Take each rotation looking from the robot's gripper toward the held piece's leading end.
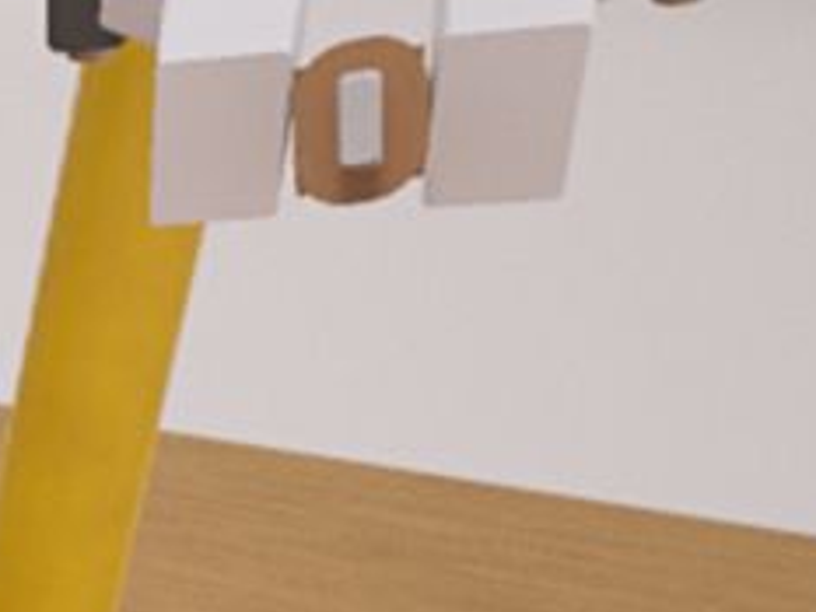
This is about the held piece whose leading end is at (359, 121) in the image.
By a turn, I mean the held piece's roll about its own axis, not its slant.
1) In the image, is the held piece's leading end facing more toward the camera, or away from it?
toward
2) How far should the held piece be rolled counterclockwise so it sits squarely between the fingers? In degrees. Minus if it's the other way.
6
